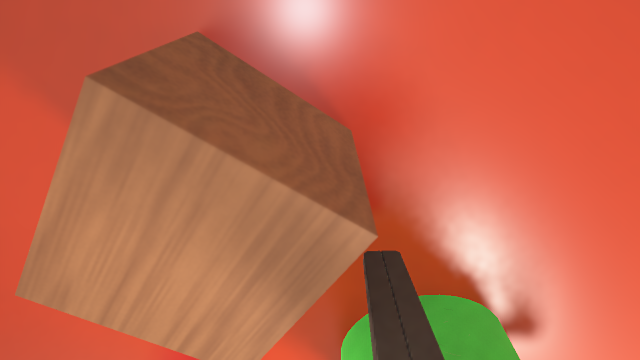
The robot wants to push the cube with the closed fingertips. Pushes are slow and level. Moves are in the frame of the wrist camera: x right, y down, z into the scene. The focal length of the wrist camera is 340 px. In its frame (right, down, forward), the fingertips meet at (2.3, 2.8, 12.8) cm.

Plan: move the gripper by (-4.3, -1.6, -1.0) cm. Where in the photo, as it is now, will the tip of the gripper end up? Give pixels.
(262, 214)

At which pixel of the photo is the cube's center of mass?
(220, 194)

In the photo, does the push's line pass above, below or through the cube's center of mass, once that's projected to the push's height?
Below it

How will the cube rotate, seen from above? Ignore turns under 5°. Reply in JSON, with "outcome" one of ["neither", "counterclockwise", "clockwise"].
{"outcome": "clockwise"}
